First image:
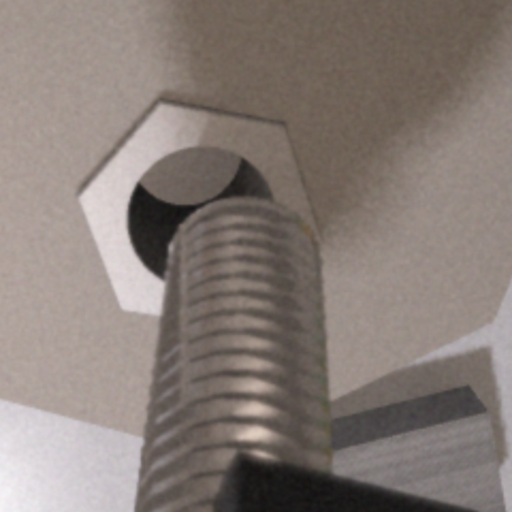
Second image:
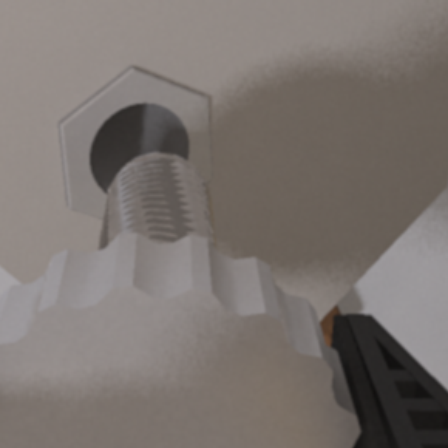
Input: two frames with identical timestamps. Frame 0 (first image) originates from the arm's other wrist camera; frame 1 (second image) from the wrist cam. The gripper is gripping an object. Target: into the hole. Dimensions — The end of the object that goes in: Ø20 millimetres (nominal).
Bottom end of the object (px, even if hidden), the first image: x=245, y=256
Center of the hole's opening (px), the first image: x=202, y=219
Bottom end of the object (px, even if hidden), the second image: x=159, y=200
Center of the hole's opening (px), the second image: x=140, y=153
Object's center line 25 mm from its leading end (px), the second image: x=157, y=255
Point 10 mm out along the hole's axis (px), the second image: x=157, y=170
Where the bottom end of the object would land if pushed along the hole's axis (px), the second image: x=138, y=178
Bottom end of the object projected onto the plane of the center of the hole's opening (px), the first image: x=236, y=231

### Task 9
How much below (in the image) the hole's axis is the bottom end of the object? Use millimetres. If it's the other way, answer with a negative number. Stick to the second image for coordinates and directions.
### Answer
5.2

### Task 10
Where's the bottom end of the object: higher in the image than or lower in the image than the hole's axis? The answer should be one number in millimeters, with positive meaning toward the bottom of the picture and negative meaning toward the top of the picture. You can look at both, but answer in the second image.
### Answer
5.2

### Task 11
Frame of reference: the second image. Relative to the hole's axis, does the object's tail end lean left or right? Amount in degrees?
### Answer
20.5° left

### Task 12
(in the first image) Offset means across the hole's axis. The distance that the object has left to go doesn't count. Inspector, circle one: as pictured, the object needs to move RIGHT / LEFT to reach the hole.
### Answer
Left

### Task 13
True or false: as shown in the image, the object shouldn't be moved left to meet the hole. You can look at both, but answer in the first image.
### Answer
False
